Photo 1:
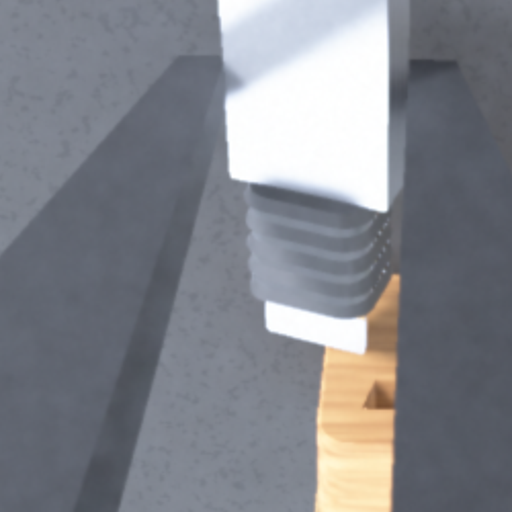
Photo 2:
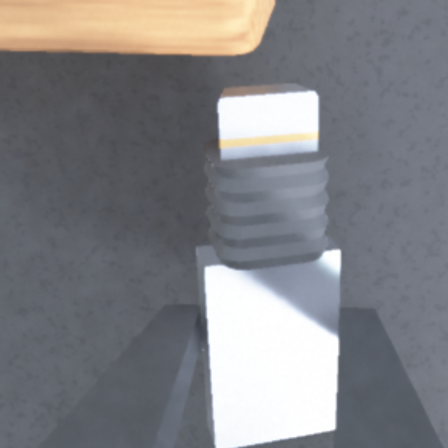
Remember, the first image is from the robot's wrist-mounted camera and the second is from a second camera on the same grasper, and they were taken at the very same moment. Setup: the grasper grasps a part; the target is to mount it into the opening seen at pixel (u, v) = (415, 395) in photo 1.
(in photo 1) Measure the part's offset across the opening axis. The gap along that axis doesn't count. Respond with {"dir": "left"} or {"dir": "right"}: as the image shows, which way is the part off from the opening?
{"dir": "left"}
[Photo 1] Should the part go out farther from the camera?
No
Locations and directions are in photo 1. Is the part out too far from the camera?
Yes
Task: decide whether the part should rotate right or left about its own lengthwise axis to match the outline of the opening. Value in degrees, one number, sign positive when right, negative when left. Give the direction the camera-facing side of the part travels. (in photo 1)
19
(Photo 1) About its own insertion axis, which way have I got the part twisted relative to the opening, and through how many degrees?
Clockwise, through 19 degrees.
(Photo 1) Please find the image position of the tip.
(323, 329)
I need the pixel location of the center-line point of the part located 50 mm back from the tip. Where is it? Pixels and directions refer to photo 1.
(316, 77)
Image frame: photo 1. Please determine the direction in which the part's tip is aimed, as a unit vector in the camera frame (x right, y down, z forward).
[-0.02, 0.88, 0.47]
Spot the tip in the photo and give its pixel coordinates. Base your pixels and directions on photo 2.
(263, 90)
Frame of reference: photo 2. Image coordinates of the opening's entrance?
(165, 37)
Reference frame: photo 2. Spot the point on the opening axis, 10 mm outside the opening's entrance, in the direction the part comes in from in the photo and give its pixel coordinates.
(170, 94)
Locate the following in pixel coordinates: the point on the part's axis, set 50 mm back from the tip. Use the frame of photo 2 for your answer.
(270, 330)
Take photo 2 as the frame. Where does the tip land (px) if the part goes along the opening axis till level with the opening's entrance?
(262, 33)
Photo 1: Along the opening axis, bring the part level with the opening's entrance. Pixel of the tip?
(324, 374)
